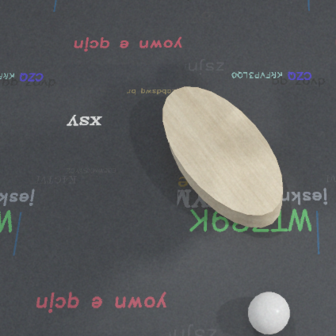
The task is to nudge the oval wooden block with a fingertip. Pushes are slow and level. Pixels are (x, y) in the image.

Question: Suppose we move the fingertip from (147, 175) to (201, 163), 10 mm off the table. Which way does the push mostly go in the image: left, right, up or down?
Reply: right

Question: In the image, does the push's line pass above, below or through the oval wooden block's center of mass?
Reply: Through it

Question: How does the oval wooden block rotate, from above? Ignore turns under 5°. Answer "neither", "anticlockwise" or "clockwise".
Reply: neither
